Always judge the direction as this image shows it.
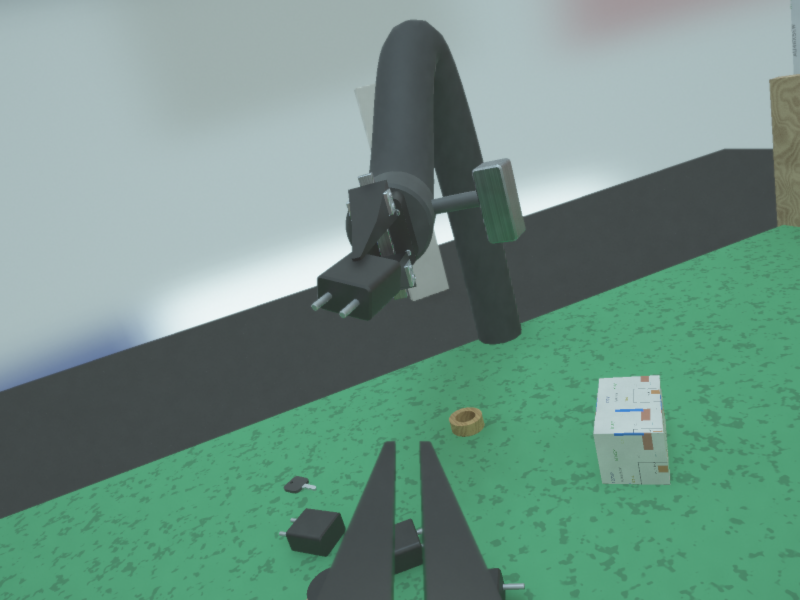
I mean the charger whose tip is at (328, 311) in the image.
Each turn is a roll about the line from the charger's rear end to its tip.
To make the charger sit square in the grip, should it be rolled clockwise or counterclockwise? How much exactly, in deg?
19° counterclockwise
